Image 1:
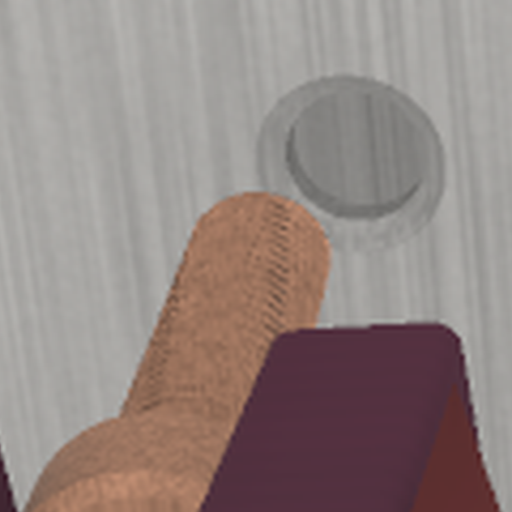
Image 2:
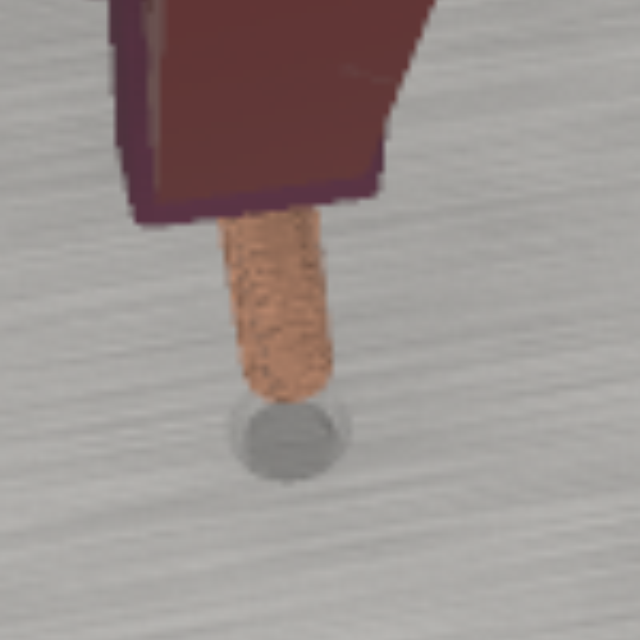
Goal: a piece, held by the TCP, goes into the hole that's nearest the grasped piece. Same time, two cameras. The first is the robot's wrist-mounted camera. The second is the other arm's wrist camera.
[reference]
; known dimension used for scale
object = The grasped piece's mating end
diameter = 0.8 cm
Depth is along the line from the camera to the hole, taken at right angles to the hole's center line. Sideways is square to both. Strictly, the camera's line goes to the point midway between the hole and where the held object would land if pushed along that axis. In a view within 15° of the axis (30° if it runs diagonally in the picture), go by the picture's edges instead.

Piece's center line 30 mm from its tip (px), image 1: [183, 496]
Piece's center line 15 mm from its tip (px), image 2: [272, 247]
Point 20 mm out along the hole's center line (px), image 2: [272, 293]
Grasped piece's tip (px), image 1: [260, 254]

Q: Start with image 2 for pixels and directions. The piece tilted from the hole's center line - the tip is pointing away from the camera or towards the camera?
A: Towards
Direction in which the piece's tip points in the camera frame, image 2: [0.02, 0.49, 0.87]
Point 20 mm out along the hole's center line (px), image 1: [290, 294]
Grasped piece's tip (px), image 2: [288, 369]
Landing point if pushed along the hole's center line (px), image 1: [303, 172]
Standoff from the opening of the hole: 13.2 mm

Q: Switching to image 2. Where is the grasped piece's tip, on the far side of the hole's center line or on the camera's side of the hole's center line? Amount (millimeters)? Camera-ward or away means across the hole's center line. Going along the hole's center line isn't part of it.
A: Camera's side, 2.9 mm

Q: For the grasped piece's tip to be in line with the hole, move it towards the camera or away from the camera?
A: Away

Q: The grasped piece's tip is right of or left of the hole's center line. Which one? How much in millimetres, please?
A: Right, 0.5 mm
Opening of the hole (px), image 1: [351, 165]
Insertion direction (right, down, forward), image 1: [-0.04, -0.41, 0.91]
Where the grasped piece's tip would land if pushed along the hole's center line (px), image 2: [298, 454]
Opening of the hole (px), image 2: [289, 428]
